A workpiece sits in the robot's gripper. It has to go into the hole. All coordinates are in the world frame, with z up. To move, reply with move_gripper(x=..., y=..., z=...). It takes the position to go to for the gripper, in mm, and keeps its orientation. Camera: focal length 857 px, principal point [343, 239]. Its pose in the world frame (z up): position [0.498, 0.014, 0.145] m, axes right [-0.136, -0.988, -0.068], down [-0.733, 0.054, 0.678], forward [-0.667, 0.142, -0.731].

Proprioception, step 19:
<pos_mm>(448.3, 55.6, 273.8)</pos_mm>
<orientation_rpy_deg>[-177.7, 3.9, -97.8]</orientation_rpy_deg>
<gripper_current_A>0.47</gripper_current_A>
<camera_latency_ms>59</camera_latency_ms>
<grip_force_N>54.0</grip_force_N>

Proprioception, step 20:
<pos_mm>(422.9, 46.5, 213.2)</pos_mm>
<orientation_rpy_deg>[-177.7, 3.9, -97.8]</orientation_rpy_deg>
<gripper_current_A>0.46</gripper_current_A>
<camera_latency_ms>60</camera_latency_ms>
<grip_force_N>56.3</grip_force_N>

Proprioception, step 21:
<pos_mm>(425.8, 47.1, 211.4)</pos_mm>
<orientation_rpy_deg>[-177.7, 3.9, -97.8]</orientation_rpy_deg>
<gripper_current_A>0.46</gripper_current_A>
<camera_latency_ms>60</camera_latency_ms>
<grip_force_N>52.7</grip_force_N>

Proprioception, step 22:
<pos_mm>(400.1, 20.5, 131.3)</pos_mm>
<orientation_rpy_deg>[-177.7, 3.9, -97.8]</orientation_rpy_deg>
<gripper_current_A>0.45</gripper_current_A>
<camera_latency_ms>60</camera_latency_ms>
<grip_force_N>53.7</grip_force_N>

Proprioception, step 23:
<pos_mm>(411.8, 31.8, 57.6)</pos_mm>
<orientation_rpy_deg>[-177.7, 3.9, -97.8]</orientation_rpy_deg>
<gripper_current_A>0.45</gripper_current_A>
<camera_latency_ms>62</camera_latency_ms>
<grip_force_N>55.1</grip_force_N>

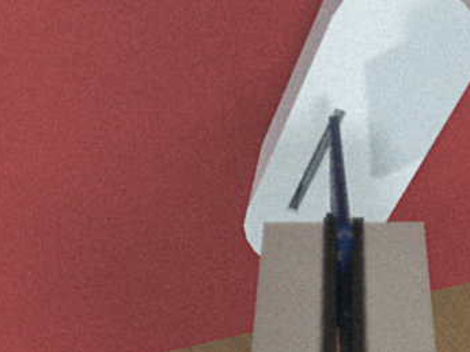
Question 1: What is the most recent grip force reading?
55.1 N

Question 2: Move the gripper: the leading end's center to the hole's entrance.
move_gripper(x=406.5, y=37.1, z=45.4)
